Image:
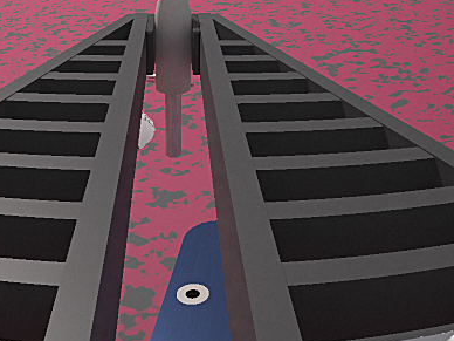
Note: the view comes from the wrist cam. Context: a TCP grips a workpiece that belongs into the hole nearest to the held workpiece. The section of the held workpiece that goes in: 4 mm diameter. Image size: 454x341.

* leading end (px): [173, 155]
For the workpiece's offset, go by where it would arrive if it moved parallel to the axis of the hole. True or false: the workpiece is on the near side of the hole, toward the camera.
True
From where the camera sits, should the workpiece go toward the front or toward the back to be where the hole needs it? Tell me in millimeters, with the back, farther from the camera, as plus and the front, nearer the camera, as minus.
+3.1 mm
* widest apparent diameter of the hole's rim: 15 px
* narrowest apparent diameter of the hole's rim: 9 px
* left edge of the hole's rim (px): [185, 294]
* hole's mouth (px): [192, 294]
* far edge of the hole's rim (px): [192, 289]
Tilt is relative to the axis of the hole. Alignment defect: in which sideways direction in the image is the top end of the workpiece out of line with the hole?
Right
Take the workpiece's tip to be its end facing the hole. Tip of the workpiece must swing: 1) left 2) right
2
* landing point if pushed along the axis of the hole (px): [185, 301]
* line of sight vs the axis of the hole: 49°
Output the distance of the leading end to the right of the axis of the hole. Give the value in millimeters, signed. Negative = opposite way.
-2.2
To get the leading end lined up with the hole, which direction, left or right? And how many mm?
2.2 mm right
